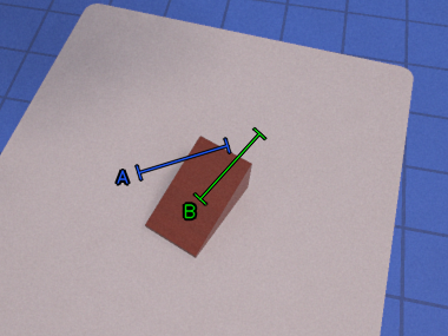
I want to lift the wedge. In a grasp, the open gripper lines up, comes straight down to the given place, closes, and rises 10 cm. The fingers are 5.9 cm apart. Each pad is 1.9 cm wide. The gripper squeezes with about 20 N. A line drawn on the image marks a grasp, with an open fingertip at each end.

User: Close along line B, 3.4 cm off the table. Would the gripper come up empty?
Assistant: Yes.
